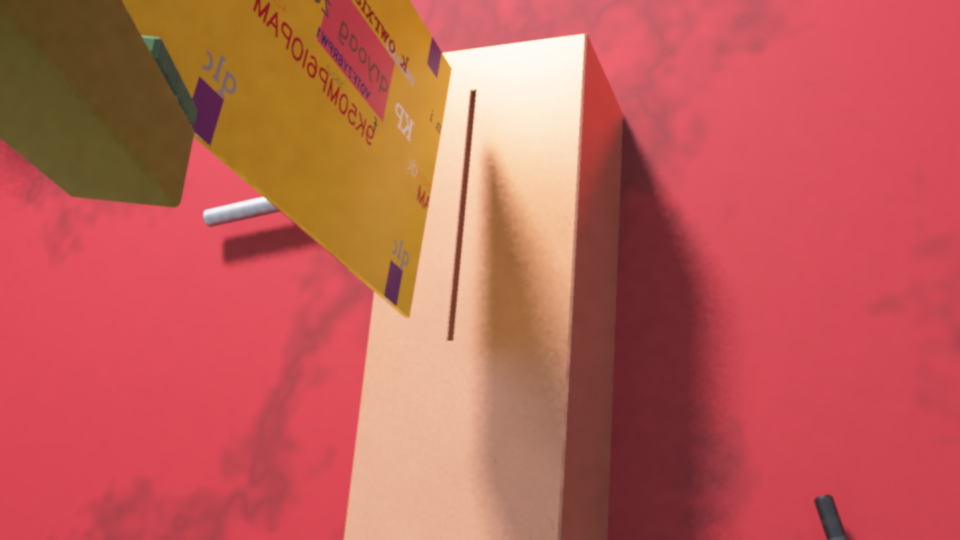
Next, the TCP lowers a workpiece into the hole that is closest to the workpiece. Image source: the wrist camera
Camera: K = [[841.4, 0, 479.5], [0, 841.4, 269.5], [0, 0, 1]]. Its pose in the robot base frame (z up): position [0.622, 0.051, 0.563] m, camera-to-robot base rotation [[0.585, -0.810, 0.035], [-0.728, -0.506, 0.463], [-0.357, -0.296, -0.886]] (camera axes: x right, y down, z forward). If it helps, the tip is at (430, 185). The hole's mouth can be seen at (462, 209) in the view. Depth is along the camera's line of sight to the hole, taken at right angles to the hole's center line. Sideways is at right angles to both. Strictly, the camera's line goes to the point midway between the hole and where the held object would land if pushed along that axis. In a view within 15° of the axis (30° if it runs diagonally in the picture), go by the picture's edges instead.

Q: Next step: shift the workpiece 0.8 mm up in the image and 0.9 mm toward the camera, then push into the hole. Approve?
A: No. Tilt the workpiece's rear end 5 degrees down in the image and 5 degrees toward the camera, pivoting on its tip. Then make that move, and slide it straight in.
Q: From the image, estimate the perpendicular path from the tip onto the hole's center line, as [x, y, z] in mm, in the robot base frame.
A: [0.6, -1.0, 0.0]
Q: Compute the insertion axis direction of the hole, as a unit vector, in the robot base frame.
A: [0.00, 0.00, -1.00]
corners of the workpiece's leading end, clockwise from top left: (447, 75), (451, 74), (411, 310), (406, 311)
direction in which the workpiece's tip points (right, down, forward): [0.35, 0.41, 0.84]
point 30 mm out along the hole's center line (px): (396, 147)
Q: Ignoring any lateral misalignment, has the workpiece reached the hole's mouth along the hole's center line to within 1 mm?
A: no
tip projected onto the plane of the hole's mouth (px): (456, 210)
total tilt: 7 degrees
